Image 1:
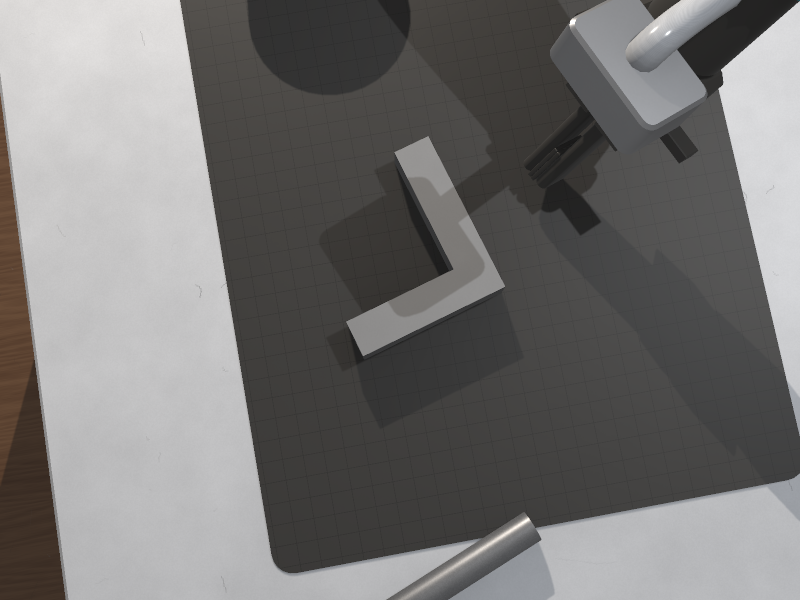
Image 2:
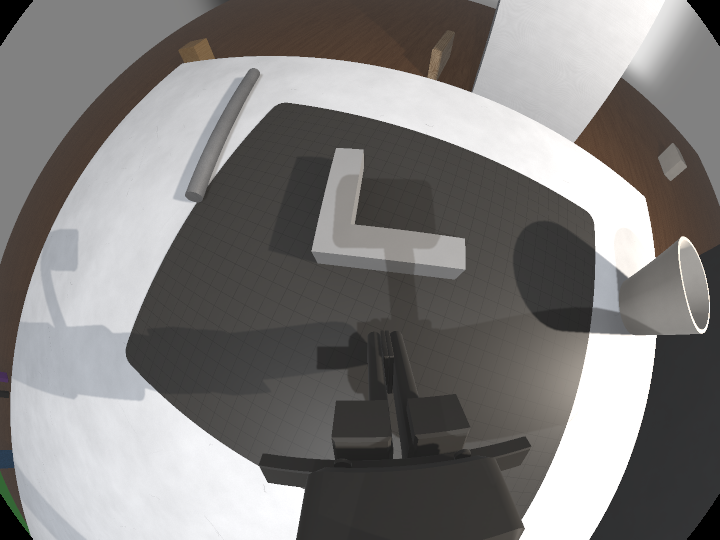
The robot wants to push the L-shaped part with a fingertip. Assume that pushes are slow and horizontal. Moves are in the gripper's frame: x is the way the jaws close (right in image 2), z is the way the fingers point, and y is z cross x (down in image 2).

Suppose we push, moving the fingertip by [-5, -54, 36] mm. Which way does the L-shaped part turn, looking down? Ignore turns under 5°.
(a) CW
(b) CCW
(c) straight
c
